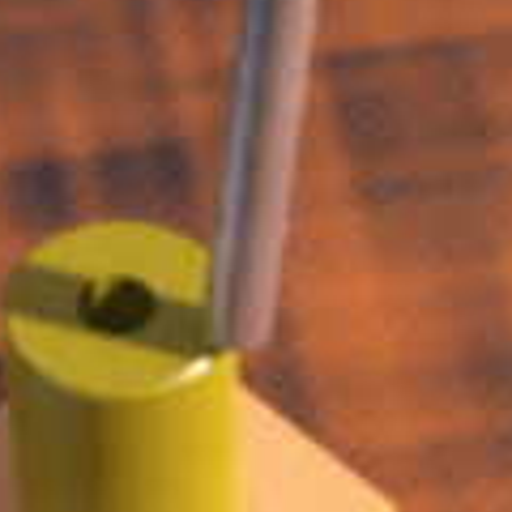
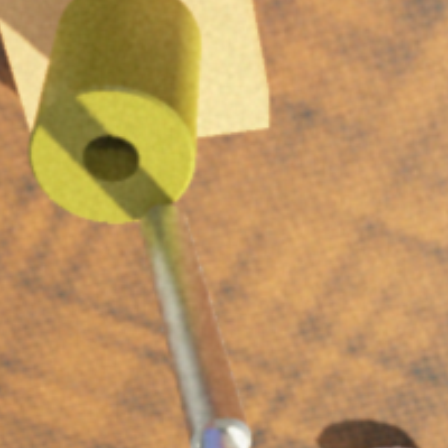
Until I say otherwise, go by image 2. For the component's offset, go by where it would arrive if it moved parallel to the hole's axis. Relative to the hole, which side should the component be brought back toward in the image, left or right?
Left
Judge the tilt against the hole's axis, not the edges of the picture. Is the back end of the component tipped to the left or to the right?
right
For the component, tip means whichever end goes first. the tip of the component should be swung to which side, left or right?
right
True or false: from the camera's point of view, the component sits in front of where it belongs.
False
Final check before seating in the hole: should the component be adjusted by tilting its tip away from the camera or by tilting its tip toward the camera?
It should be adjusted by tilting its tip 6° toward the camera.
